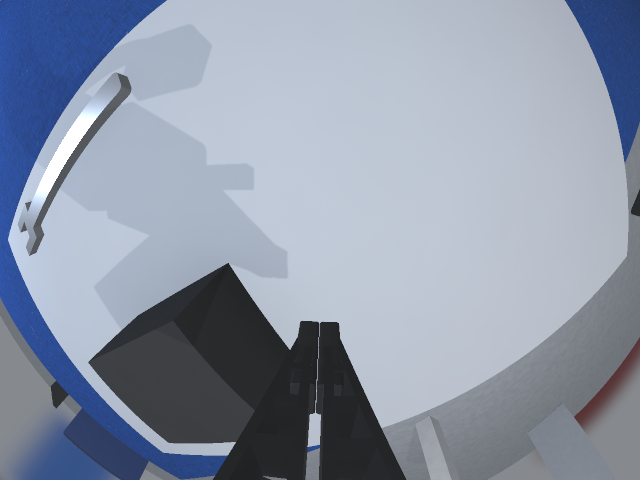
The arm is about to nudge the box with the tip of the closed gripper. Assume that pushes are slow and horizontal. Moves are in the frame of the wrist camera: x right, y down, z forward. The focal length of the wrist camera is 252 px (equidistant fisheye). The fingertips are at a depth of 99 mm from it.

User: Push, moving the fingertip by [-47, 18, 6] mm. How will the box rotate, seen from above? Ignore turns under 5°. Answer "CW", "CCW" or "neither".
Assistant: neither

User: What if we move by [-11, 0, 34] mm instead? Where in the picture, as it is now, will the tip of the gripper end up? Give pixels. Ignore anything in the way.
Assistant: [299, 313]

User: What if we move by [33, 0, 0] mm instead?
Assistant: [395, 333]

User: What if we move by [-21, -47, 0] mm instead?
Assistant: [267, 221]

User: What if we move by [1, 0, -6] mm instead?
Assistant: [320, 341]
